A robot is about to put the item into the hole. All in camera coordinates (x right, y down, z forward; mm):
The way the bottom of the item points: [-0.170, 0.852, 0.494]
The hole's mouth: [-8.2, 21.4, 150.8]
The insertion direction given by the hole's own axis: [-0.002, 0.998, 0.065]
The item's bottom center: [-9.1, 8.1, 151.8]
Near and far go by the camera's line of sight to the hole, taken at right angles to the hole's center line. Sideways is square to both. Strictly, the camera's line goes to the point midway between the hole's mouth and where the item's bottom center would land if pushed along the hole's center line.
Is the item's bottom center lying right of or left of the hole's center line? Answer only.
Left
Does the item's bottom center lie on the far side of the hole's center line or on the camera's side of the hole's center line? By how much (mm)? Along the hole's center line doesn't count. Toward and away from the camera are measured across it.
Far side, 2 mm
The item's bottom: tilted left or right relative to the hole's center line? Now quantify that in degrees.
Left, 8 degrees
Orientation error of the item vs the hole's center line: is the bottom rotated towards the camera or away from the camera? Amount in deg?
Away, 27 degrees
